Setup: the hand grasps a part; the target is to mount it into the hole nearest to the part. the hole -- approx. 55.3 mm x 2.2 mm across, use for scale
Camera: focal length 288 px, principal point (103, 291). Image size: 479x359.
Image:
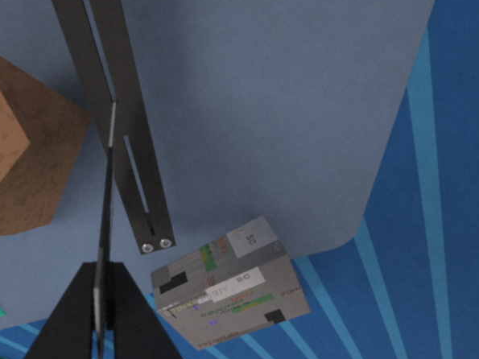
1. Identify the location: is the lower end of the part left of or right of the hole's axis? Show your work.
Tip at (113, 165), hole at (141, 192)
Gap along the axis ≈ 6.5 mm
Pushed straight in, it lands at (113, 158)
Its miss has a component of 23.7 px left
Scale that way ≈ 2.15 px/mm
Offset = 23.7 / 2.15 = 11.0 mm
Answer: left

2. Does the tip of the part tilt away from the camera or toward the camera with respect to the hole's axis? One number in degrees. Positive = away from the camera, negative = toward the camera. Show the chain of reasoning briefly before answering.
If it were straight, the part would be seen about 24° from end-on
It's seen about 31° from end-on
Its tail end leans 31 - 24 = 7° away from the camera, so its tip points toward the camera
Answer: -7

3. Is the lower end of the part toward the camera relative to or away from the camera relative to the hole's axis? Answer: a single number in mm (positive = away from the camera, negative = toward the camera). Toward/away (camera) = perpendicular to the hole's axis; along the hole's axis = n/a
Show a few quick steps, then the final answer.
Tip at (113, 165), hole at (141, 192)
Gap along the axis ≈ 6.5 mm
Pushed straight in, it lands at (113, 158)
Its miss has a component of 38.1 px toward the camera
Scale that way ≈ 2.04 px/mm
Offset = 38.1 / 2.04 = 18.7 mm
Answer: -18.7

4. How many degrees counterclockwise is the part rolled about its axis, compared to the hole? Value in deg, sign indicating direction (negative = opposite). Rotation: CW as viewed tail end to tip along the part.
-20

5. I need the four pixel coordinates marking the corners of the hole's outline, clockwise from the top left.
(122, 137), (127, 135), (155, 234), (151, 235)

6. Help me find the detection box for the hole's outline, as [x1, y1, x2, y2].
[122, 135, 155, 235]

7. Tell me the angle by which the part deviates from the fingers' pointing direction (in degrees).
8

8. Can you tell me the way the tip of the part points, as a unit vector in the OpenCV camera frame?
[0.07, -0.81, 0.58]

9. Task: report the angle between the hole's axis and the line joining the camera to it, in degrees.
30
